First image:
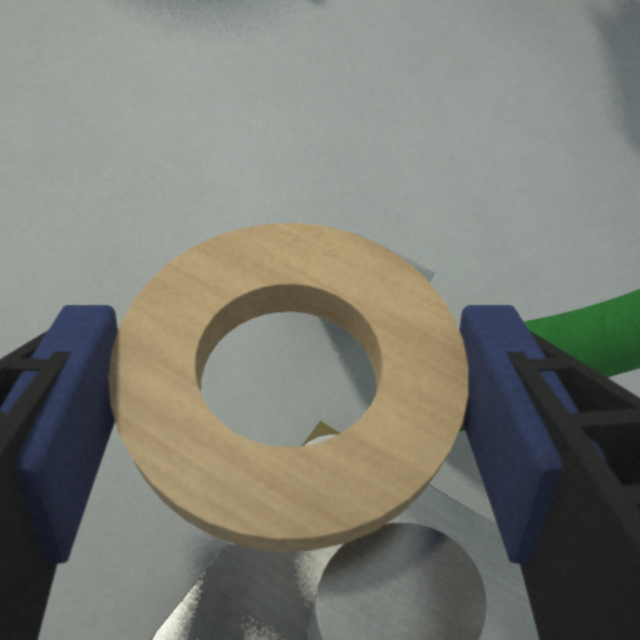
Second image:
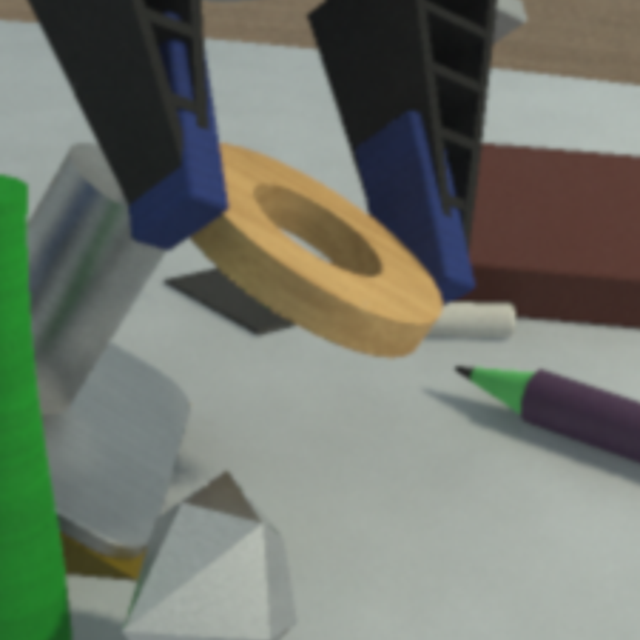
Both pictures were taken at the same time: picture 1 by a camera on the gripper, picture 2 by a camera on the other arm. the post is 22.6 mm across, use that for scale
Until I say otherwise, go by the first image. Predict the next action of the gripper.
Shift the grasped part 21.7 mm to the right and 23.7 mm nearer to the camera. Then guide it straight on.
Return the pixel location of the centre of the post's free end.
(402, 603)
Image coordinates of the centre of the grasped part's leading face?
(288, 384)
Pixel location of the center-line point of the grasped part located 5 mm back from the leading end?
(288, 366)
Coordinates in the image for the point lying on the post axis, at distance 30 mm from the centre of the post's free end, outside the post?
(457, 551)
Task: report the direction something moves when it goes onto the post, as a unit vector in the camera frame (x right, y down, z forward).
[0.00, 0.57, 0.82]
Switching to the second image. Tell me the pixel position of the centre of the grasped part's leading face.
(295, 264)
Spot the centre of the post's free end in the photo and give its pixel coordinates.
(129, 182)
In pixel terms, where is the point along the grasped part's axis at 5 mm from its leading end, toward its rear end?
(312, 238)
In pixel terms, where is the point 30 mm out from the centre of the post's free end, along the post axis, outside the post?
(220, 29)
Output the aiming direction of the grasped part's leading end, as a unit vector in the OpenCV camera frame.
[-0.46, 0.80, 0.39]
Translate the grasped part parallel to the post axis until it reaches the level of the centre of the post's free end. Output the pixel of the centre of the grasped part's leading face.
(269, 303)
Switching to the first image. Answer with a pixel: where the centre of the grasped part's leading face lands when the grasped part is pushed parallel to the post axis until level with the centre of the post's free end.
(288, 409)
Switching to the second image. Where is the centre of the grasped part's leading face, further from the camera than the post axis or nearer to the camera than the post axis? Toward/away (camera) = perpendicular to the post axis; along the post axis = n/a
nearer
